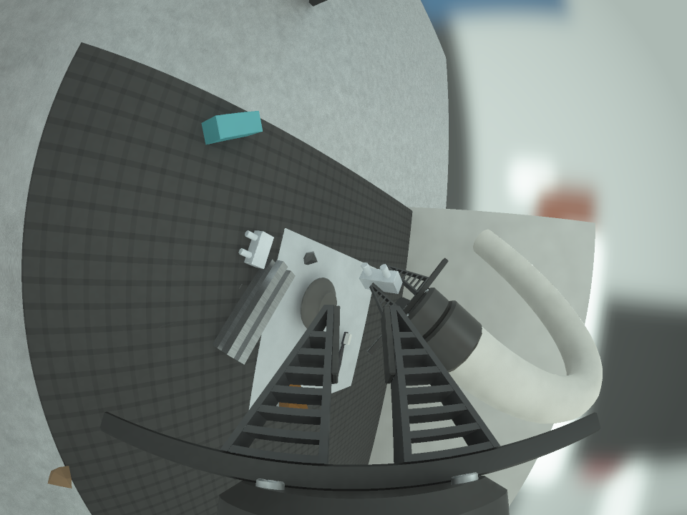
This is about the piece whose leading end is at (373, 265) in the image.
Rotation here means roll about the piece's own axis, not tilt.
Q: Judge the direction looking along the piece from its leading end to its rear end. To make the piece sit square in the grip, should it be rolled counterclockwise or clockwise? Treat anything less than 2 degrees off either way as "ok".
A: Clockwise
